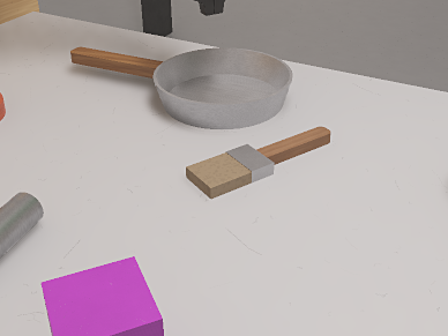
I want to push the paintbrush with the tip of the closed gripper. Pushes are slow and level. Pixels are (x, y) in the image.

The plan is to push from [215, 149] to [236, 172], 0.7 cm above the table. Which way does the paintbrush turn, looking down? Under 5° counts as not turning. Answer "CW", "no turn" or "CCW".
CCW
